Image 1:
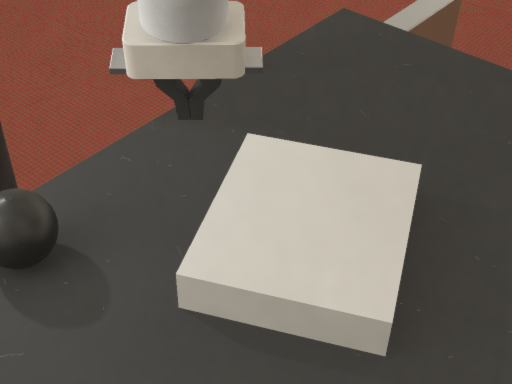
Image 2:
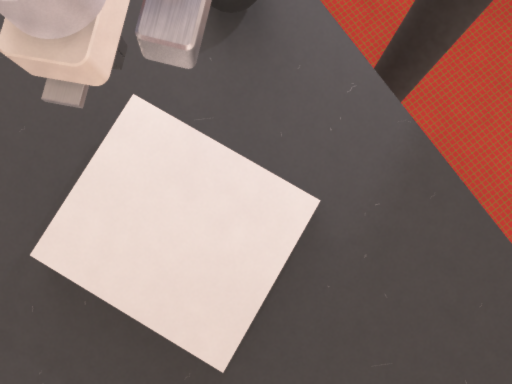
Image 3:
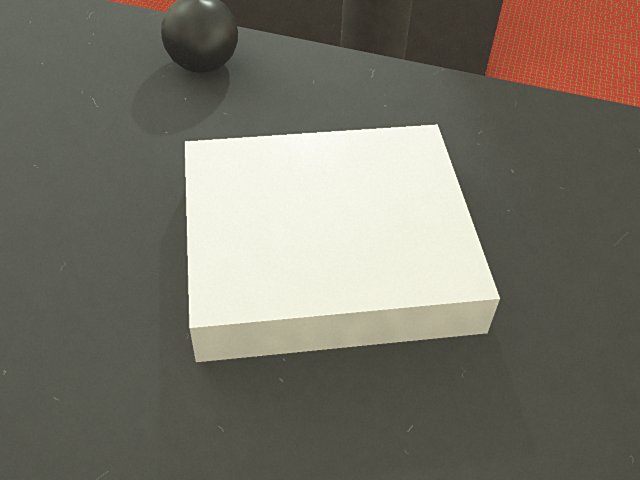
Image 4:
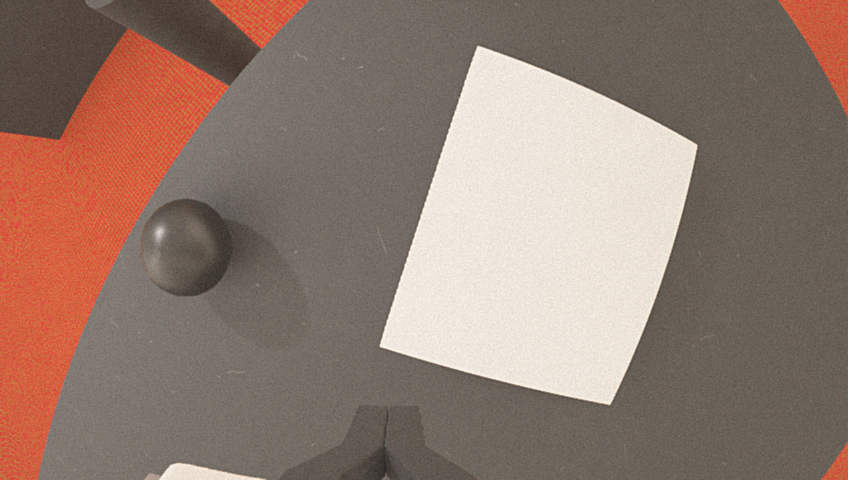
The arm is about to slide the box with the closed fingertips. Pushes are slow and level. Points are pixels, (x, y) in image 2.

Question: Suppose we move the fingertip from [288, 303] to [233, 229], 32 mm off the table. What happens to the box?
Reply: It slides, and turns counterclockwise by about 15° (seen from above).
